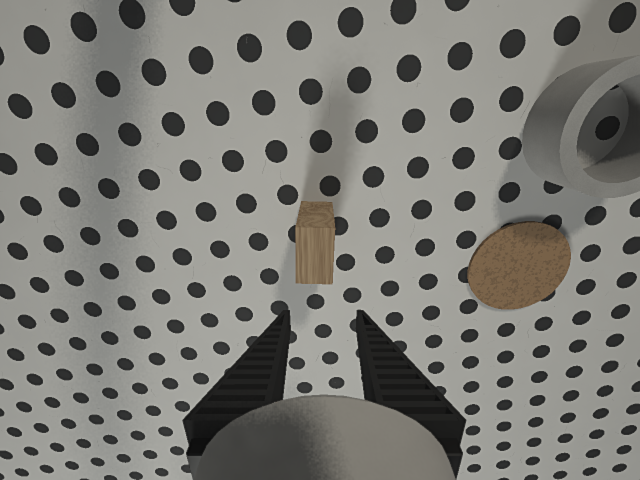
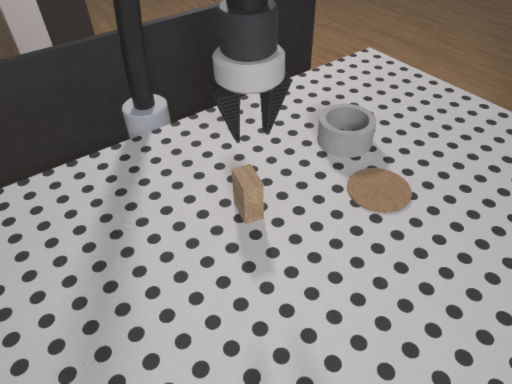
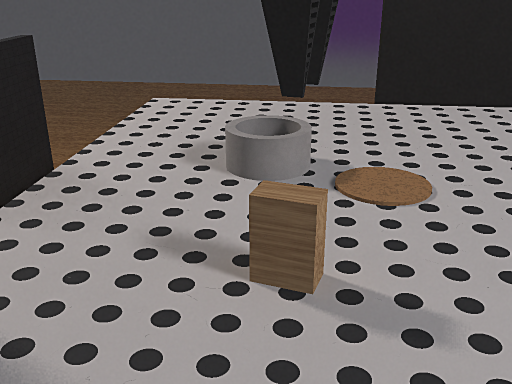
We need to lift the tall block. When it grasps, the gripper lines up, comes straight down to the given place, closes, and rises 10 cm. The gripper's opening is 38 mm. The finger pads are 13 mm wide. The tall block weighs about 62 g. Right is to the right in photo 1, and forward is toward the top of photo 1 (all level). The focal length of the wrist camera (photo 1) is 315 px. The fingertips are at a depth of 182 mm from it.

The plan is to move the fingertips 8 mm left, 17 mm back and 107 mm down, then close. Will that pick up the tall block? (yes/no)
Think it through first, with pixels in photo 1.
Open fingertips: (292, 261) and (334, 261)
Their height above the table: 35 mm
Way in: clear.
The fingers overlap it by 35 mm from their tips.
Width at the pads: 30 mm
Once gripped, the pads press on it head-on.
Weight: about 62 g
Center of mass: (315, 239), 22 mm horizontally from the middle of where it's gripped
The pads can hold that.
Answer: yes

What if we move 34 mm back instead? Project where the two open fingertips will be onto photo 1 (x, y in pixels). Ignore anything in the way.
(292, 364) and (353, 364)

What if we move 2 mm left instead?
(286, 319) and (352, 319)

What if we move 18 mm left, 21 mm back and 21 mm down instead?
(267, 325) and (324, 325)

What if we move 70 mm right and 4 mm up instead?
(413, 324) and (481, 324)

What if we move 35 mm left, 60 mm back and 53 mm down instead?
(255, 338) and (302, 338)

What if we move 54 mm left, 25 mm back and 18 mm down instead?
(213, 333) and (270, 333)

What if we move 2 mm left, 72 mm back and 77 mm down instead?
(298, 332) and (341, 331)

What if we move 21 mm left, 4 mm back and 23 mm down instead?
(261, 302) and (320, 302)
